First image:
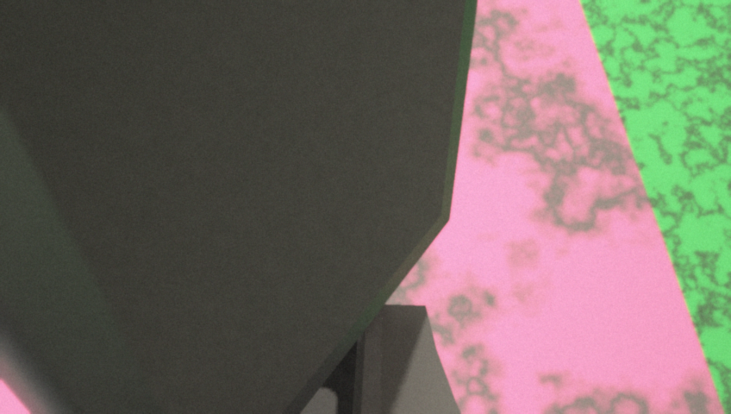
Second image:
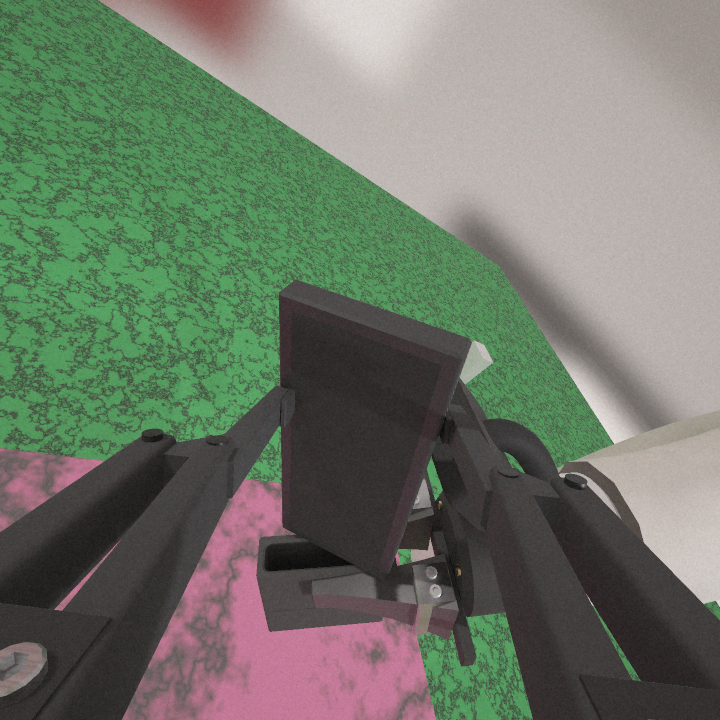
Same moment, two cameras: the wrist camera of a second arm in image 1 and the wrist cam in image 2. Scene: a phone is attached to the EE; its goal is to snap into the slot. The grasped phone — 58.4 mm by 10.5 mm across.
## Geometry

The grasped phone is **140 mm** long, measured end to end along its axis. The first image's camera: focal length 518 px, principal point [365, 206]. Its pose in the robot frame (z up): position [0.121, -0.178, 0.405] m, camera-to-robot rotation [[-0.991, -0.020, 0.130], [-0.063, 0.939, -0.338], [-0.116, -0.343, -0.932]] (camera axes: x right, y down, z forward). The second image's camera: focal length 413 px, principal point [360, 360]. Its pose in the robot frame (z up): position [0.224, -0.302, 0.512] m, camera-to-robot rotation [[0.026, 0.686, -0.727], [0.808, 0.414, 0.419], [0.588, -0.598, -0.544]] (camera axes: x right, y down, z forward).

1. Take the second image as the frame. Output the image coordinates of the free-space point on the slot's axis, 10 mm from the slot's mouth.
[327, 542]

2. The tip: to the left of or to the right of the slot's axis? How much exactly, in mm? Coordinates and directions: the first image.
1.3 mm right

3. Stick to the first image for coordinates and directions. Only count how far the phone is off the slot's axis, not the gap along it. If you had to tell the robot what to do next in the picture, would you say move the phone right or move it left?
I'd say move it left.

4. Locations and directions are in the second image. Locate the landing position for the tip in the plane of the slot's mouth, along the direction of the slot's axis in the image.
[336, 547]

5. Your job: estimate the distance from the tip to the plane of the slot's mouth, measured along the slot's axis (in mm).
2.6

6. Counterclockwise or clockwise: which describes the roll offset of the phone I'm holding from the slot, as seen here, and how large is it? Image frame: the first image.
Clockwise, 30°.

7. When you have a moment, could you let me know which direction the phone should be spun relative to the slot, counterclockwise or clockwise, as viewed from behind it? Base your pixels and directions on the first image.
Counterclockwise

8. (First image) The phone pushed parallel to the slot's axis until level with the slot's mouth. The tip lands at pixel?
[322, 342]

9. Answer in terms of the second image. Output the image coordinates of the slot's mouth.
[327, 552]

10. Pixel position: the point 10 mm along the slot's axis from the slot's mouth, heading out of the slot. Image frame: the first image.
[305, 264]

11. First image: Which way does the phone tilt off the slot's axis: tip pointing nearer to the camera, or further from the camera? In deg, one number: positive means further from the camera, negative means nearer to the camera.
3

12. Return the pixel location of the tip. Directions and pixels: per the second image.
[336, 544]

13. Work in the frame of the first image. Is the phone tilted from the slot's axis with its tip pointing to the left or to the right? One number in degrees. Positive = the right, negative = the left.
1

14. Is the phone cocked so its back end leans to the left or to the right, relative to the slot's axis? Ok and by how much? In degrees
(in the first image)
1° left

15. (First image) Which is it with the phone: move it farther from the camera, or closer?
Move it farther from the camera, 5.0 mm.

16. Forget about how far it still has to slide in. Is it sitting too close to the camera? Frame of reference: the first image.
Yes

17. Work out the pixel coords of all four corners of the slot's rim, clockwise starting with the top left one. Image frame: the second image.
[265, 542], [385, 534], [389, 561], [263, 570]

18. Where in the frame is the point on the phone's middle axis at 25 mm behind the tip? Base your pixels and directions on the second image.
[340, 518]

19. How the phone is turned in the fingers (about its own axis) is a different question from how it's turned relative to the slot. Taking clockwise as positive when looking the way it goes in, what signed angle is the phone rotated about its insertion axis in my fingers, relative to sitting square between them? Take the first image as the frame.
20°

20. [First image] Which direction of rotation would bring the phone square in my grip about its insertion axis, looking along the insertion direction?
Counterclockwise

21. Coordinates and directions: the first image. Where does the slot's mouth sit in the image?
[311, 315]

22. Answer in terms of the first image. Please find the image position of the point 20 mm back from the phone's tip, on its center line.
[309, 218]

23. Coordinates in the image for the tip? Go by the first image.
[321, 330]
